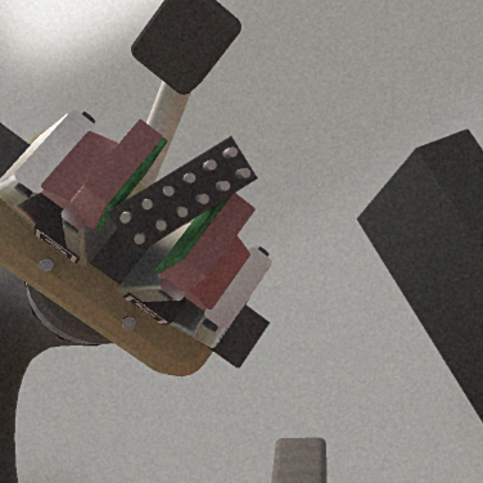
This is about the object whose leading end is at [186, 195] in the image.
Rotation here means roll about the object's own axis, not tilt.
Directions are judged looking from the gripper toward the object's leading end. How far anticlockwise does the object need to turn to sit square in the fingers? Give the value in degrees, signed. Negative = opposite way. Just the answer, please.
-19.6
